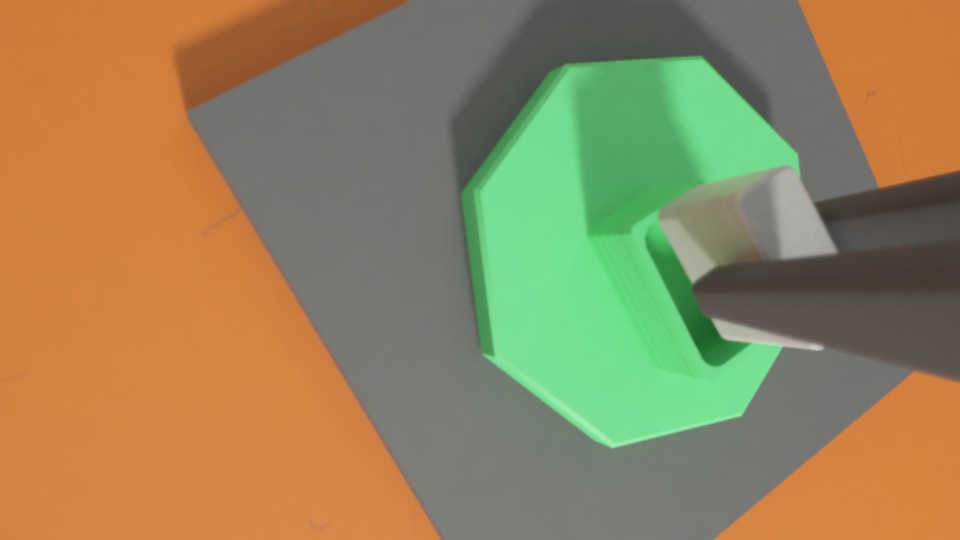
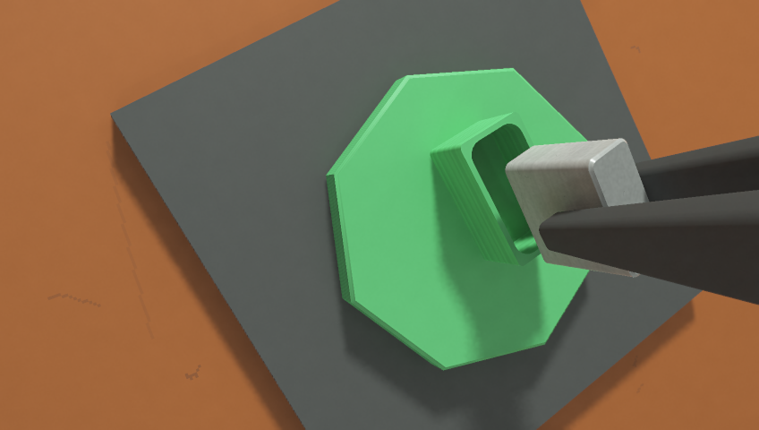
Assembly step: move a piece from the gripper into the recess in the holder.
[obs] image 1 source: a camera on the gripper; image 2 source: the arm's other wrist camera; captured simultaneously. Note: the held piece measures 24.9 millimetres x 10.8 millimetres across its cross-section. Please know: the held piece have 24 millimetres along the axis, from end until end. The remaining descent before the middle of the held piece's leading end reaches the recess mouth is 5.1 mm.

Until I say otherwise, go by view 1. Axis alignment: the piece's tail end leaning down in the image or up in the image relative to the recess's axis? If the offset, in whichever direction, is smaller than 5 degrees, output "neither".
neither
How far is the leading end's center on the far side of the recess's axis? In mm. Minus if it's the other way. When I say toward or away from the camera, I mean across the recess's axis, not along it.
-2.2
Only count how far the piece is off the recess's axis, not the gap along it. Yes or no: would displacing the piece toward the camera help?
No
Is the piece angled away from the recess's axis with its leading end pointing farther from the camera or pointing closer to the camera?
farther
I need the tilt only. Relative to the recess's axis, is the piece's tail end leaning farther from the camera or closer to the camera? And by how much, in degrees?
closer, 6 degrees
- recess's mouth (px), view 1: x=705, y=283
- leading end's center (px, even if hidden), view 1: x=713, y=262
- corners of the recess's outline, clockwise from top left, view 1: x=638, y=231, x=700, y=190, x=768, y=331, x=710, y=375
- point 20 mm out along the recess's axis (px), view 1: x=786, y=286
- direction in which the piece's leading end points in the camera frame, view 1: [-0.25, 0.02, 0.97]
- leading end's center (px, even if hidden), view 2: x=540, y=205
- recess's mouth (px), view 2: x=518, y=189
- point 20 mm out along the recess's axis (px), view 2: x=576, y=186
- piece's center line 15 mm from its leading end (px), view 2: x=592, y=207
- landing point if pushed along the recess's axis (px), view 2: x=527, y=205
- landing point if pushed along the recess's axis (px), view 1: x=695, y=262
